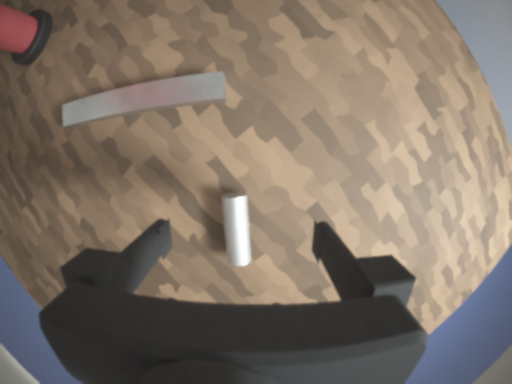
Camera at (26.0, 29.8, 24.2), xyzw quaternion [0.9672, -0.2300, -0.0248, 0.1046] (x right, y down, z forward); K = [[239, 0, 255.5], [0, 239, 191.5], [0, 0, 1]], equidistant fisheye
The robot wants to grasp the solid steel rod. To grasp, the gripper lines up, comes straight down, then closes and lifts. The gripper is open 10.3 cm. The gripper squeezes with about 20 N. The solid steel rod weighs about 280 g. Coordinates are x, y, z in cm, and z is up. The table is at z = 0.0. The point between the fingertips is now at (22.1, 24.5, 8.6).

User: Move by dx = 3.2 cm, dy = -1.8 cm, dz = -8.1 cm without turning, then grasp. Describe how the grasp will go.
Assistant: A finger hits the solid steel rod on the way in.

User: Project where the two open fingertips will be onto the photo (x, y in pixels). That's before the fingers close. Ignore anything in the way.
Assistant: (231, 205) and (329, 206)

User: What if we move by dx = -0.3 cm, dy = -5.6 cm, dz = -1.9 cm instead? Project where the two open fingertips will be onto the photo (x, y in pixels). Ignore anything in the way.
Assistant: (210, 280) and (327, 279)

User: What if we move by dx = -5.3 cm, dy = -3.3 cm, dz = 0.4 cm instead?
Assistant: (142, 291) and (266, 299)
